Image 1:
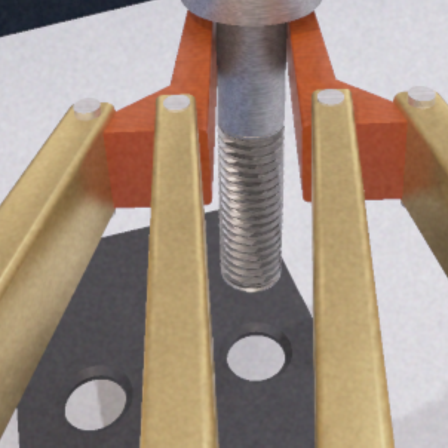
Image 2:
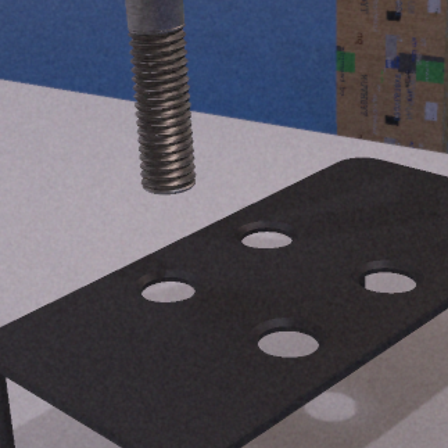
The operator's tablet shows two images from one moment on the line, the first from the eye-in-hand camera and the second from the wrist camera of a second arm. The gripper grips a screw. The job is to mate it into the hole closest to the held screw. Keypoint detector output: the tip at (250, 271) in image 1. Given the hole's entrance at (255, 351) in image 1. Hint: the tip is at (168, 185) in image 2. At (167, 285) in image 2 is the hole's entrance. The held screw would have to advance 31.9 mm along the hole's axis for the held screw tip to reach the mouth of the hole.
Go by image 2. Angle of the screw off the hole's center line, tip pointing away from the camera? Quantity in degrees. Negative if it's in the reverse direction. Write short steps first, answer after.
If it were straight, the screw would be seen about 67° from end-on
It's seen about 69° from end-on
Its top leans 69 - 67 = 2° away from the camera, so its tip points toward the camera
Answer: -2
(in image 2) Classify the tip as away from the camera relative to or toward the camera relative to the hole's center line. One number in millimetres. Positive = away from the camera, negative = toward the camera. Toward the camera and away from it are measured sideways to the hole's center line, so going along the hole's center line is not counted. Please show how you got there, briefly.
Image 2: tip at (168, 185), hole at (167, 285)
Image 1: tip at (250, 271), hole at (255, 351)
Let g be the gap along the axis, d the offset away from image 2's camera, and s the offset to the right in image 2
s ≈ 2.2 mm
In image 2 it looks 28.5 mm out along the axis: 0.88 g + 0.47 d = 28.5
In image 1 it looks -0.3 mm across the axis (right is positive): 0.89 d - 0.46 s = -0.3
Solving: g = 32.0 mm, d = 0.8 mm
Answer: 0.8
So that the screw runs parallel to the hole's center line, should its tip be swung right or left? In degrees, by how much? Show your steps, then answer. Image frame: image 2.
Tip at (168, 185)
50 mm back along its center line: (155, 14)
If it were straight, that would be at (157, 15)
The difference has a component of 2.5 px left
At about 3.71 px/mm, that's 2.5 / 3.71 = 0.7 mm
Its top leans asin(0.7 / 50) = 1° that way, so its tip points right
Answer: Left, 1 degree
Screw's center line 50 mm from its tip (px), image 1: (251, 106)
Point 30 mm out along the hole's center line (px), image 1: (252, 269)
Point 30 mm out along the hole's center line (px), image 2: (161, 192)
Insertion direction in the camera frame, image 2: [0.10, 0.93, 0.36]
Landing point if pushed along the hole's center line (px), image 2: (175, 283)
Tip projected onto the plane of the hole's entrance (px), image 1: (254, 358)
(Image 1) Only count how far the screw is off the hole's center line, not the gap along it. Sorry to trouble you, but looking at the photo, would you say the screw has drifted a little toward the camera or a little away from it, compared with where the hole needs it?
toward
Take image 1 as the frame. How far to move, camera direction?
2.3 mm away from the camera.
